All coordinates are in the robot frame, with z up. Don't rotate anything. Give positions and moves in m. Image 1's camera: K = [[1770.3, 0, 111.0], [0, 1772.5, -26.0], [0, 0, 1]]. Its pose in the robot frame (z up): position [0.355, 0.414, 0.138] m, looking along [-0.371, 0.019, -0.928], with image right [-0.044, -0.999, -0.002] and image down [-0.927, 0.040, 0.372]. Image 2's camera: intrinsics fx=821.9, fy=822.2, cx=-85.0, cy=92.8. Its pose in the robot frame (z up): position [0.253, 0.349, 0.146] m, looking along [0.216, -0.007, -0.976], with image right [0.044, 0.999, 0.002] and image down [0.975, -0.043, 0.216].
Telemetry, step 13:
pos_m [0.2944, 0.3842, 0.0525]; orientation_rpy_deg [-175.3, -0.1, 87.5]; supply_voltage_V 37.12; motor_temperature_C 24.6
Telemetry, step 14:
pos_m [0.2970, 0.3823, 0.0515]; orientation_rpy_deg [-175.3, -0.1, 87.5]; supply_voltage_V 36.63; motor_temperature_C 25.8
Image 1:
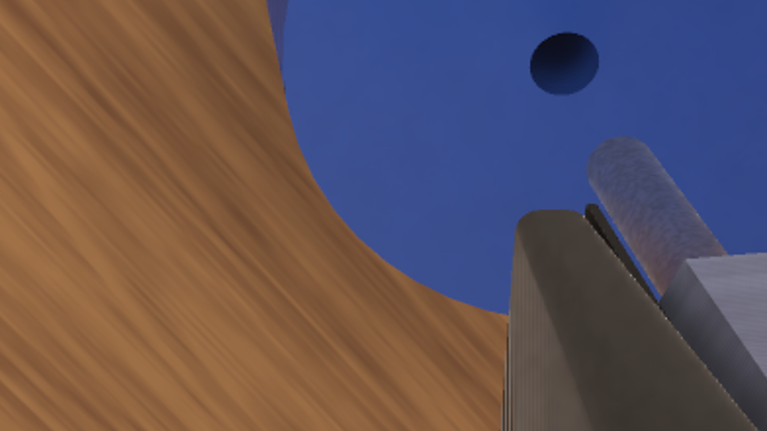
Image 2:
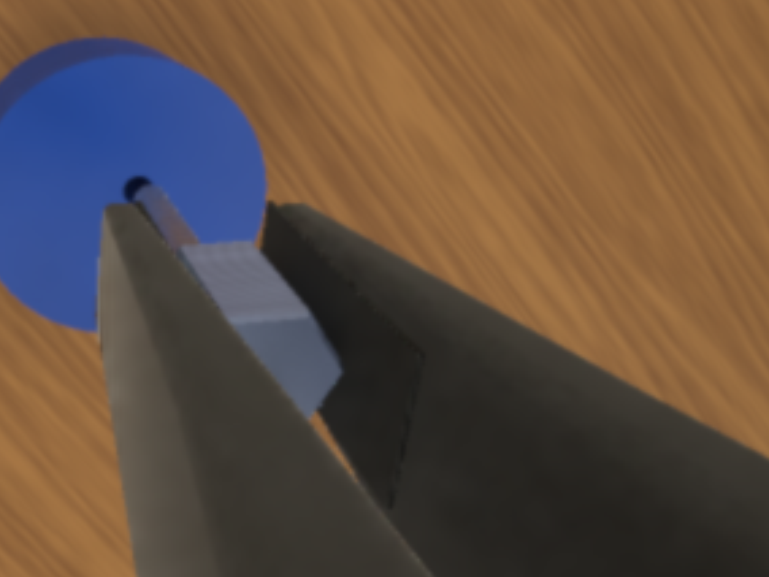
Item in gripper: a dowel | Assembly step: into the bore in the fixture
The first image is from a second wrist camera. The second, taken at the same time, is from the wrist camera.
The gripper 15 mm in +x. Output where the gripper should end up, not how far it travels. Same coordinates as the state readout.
[0.3120, 0.3823, 0.0515]
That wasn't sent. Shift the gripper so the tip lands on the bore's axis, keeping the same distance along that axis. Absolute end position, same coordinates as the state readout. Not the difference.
[0.2997, 0.3836, 0.0515]
